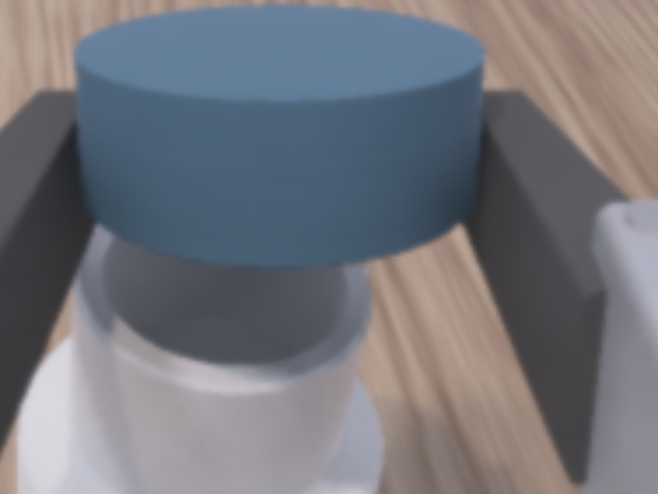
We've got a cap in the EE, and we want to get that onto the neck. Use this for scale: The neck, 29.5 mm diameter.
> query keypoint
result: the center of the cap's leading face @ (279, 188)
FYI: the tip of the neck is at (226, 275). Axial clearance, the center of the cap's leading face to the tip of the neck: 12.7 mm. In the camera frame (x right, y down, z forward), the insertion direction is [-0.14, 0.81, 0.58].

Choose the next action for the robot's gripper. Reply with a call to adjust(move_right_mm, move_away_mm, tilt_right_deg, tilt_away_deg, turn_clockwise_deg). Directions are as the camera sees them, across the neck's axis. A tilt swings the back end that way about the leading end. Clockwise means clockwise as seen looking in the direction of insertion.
adjust(-3.7, 1.7, 9, -15, 0)
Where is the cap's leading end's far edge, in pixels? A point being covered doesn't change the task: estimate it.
(292, 129)
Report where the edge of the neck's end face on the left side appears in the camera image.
(83, 253)
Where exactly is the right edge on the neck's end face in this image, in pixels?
(368, 298)
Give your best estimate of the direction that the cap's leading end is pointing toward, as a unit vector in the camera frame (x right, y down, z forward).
[0.00, 0.94, 0.34]
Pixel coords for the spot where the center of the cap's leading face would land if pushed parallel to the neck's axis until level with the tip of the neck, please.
(261, 293)
